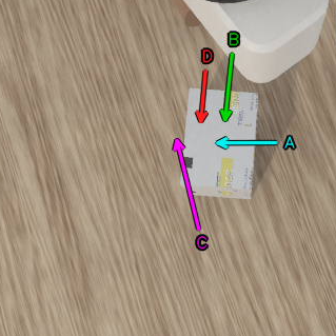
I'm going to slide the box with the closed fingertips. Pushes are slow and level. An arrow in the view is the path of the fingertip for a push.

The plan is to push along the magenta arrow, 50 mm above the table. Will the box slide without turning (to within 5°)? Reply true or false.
false
